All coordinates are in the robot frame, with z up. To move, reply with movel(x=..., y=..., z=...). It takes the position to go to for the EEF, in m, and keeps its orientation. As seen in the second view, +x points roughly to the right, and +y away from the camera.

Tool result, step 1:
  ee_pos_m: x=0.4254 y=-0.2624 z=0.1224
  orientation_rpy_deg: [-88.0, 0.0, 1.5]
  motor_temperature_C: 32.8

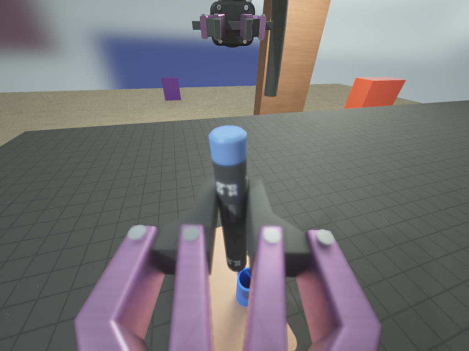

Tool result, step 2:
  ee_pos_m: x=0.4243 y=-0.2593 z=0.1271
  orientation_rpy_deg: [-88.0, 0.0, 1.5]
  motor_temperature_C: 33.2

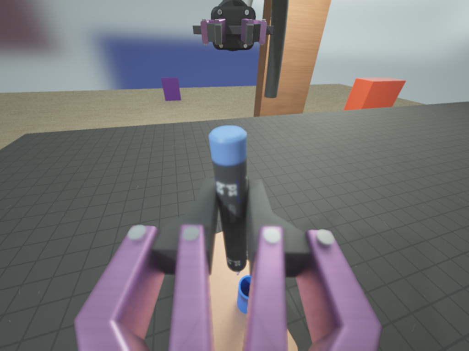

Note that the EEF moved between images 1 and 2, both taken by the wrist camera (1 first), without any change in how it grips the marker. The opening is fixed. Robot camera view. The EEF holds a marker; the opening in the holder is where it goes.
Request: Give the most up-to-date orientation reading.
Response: [-88.0, 0.0, 1.5]
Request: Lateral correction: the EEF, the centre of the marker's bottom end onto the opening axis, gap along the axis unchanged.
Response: movel(x=0.4328, y=-0.2615, z=0.1271)
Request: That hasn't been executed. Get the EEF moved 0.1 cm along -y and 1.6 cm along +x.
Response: movel(x=0.4403, y=-0.2603, z=0.1271)
